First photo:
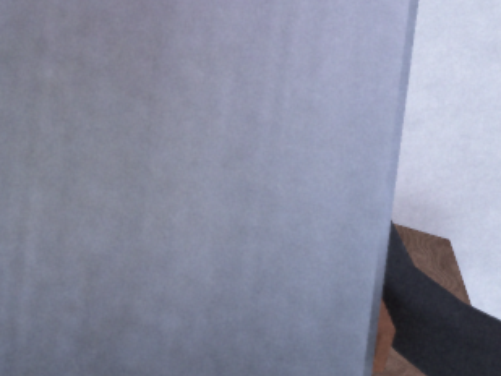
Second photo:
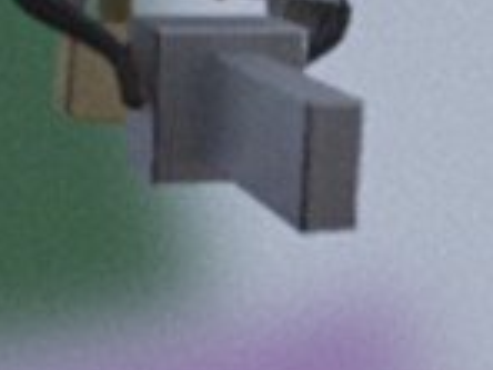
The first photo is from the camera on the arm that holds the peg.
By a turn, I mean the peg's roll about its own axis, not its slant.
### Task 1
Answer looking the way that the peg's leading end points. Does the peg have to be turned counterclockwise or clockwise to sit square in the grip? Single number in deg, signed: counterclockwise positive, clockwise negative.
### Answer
6
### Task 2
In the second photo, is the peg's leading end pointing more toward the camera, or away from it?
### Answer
toward
